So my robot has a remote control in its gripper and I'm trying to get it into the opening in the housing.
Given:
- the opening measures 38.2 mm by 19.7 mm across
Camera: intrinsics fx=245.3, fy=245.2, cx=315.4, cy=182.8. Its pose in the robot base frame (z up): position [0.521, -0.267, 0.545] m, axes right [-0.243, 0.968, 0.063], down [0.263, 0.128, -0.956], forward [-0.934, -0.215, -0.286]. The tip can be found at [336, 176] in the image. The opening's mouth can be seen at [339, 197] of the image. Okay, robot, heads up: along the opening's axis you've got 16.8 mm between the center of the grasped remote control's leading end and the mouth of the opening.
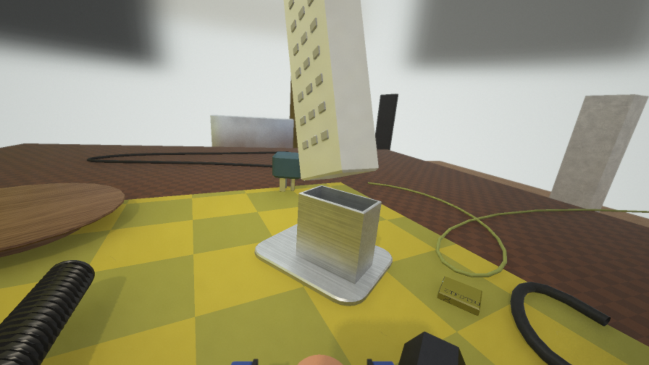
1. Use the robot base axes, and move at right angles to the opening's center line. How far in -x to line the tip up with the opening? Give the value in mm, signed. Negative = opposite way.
18.8
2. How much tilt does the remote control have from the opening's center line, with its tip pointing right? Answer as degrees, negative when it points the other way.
11
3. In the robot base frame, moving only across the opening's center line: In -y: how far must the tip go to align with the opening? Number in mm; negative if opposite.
-0.3
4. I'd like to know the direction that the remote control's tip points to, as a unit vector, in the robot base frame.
[0.27, 0.23, -0.94]
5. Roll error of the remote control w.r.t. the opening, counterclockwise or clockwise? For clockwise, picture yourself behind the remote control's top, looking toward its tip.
Clockwise
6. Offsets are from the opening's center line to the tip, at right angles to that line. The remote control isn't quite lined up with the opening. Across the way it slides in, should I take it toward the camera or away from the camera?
away
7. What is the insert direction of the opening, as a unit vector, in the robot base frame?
[0.00, 0.00, -1.00]
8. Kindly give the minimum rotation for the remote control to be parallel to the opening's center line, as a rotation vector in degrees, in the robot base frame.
[-13, 16, 0]
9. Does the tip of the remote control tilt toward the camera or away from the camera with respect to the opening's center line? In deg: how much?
Toward, 18 deg
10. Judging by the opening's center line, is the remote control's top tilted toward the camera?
No
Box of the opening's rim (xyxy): [302, 185, 378, 211]
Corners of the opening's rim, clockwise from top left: [302, 192], [321, 185], [378, 201], [362, 211]
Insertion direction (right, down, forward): [-0.06, 0.96, 0.29]
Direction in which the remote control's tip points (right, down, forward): [0.10, 0.99, -0.03]
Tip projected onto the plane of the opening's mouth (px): [333, 208]
